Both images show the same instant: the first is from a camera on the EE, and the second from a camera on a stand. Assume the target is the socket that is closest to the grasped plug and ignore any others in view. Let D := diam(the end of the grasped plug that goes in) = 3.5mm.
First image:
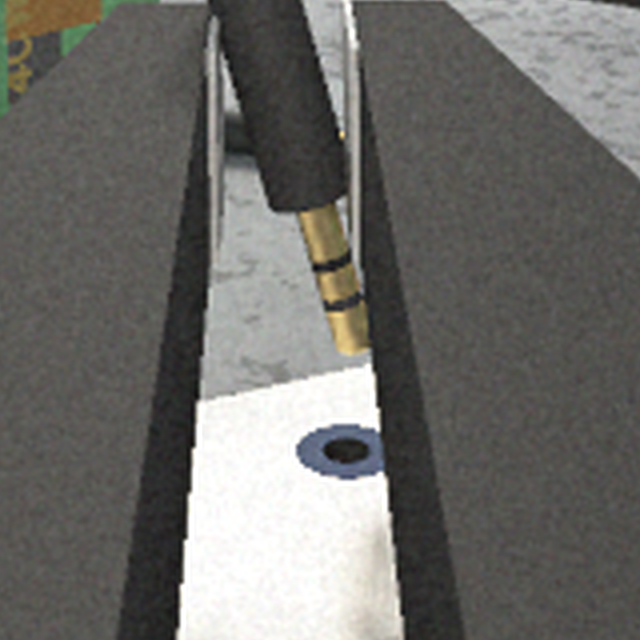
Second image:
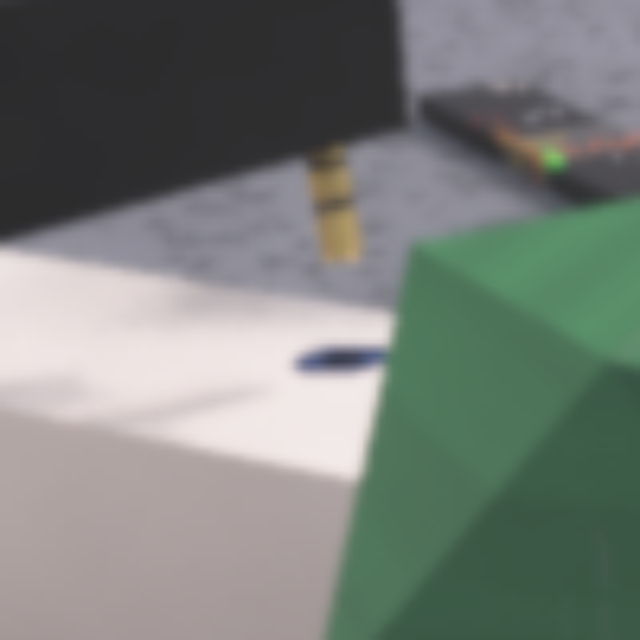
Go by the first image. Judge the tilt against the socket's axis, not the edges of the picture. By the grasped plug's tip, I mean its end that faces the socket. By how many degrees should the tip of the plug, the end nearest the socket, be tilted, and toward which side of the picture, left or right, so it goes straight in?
15° to the left

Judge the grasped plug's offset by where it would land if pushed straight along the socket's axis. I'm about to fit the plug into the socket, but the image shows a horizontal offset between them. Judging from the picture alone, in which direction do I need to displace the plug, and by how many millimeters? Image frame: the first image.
Left, 1.0 mm.

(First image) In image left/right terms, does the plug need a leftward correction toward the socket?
Yes
